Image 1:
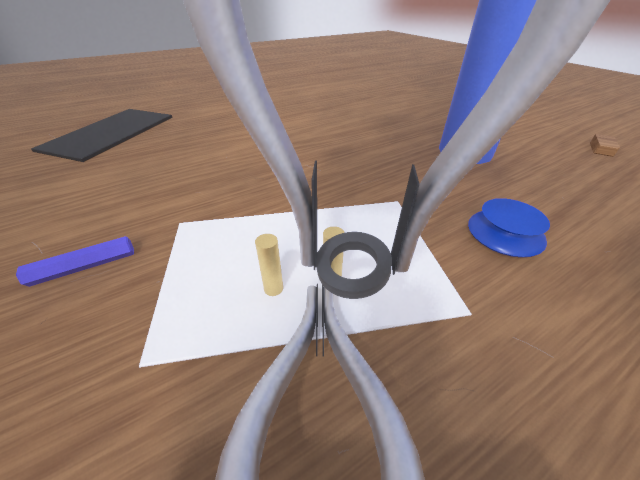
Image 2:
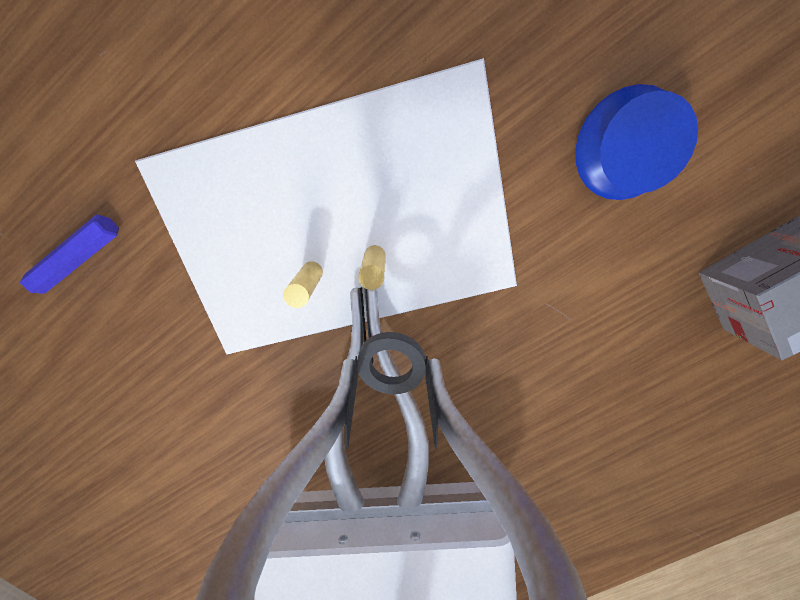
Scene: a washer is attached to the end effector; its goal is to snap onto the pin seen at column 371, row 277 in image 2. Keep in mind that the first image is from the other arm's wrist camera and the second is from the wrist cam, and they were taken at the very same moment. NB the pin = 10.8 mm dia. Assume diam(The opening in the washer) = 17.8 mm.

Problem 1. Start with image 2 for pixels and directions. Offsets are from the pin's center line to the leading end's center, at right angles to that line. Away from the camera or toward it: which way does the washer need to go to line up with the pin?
toward
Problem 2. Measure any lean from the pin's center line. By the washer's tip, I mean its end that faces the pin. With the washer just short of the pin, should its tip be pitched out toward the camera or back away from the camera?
Back away from the camera
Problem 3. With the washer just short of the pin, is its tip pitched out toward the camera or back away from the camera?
Out toward the camera
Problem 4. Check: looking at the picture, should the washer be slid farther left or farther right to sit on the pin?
Farther left
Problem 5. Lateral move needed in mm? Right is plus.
-10.7 mm
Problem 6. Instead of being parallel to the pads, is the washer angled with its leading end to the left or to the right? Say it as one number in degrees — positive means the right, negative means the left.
6
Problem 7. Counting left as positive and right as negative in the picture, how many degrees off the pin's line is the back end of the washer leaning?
5°
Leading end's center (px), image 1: (353, 267)
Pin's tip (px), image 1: (333, 233)
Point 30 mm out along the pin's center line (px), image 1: (336, 179)
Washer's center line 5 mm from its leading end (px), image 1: (353, 259)
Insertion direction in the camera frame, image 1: [0.00, 0.75, 0.66]
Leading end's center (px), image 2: (392, 360)
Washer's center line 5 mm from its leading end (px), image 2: (390, 367)
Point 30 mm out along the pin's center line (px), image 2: (366, 304)
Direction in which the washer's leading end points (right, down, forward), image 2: [0.10, -0.47, 0.88]
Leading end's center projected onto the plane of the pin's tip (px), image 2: (392, 347)
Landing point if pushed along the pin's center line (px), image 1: (351, 285)
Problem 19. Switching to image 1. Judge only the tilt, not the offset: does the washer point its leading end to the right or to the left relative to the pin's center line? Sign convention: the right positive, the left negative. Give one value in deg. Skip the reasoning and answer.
6
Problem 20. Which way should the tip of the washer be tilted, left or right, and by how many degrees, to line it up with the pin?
Left, 6 degrees
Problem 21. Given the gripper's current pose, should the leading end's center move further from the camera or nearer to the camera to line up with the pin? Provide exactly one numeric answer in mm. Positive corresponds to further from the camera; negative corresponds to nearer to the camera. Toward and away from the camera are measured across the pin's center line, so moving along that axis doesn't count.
32.4
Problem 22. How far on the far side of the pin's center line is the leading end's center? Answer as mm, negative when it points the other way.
-32.4
